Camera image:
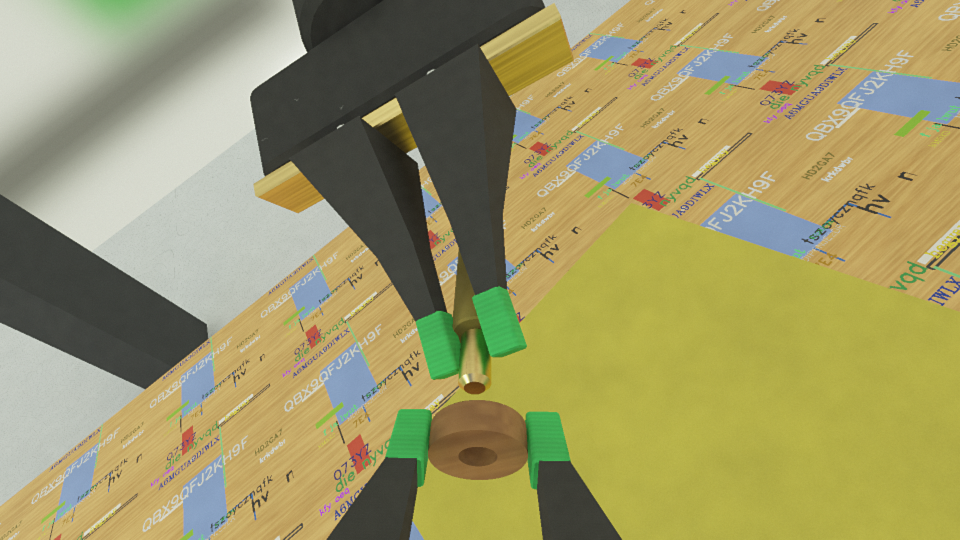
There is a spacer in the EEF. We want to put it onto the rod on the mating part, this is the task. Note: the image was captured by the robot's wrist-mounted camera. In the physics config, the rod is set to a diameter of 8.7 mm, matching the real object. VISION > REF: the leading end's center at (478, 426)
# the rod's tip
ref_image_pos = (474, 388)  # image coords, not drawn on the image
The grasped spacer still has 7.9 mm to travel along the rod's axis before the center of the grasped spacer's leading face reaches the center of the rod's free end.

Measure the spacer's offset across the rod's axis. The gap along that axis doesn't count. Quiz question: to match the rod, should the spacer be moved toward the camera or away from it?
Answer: Toward it
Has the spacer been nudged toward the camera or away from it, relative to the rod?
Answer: Away from it
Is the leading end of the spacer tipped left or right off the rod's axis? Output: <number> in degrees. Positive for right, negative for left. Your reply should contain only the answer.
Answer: 0
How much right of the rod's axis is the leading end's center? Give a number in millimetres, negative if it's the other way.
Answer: 1.2
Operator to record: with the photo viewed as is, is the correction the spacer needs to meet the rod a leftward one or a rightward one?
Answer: Leftward
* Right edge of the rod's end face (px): (485, 388)
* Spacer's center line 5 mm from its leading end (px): (478, 445)
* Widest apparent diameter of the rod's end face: 22 px
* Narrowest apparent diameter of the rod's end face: 13 px
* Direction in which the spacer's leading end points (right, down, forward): [0.02, -0.64, 0.77]
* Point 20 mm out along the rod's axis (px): (472, 463)
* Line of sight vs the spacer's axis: 59°
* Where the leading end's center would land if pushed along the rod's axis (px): (478, 399)
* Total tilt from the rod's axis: 0°
